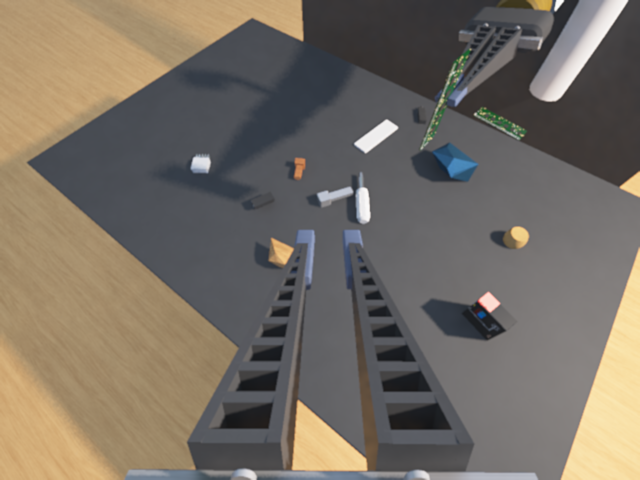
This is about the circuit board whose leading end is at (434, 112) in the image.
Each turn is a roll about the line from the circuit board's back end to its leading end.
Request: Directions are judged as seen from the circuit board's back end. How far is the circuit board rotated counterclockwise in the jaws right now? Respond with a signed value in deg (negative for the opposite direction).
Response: 14
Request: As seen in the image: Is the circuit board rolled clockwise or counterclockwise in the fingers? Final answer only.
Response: Clockwise
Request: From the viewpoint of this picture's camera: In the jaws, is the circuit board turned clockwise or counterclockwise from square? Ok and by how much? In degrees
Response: Clockwise, 14°
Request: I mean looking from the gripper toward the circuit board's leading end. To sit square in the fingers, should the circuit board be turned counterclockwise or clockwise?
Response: Clockwise
